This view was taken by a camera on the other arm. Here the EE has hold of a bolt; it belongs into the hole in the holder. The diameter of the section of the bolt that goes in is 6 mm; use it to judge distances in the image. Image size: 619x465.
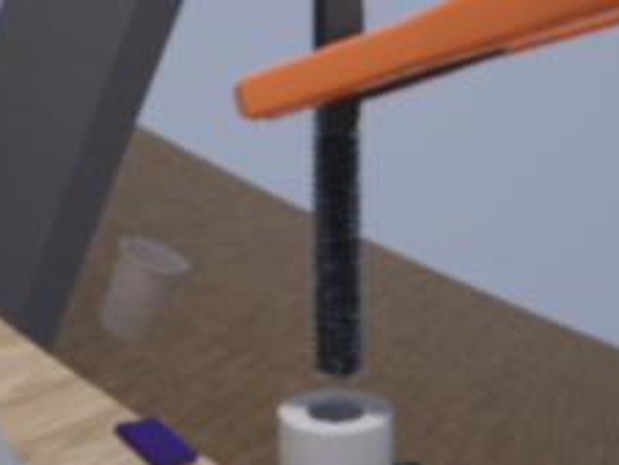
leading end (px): (336, 371)
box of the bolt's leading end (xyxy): [311, 362, 361, 380]
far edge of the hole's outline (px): (336, 399)
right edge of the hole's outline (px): (365, 409)
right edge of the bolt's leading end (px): (361, 370)
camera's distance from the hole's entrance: 10.4 cm
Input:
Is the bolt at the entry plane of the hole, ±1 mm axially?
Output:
no
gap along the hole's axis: 5.1 mm
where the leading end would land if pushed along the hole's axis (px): (336, 410)
